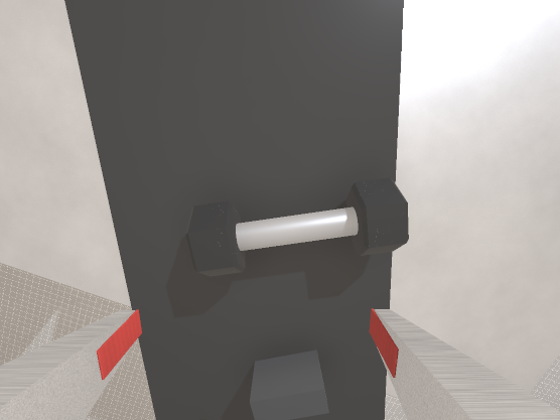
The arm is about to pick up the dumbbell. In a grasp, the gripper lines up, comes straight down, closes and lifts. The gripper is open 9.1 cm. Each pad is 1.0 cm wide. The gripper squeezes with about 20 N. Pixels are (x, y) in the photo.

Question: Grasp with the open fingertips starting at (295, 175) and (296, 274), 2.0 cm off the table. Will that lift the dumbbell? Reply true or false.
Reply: true
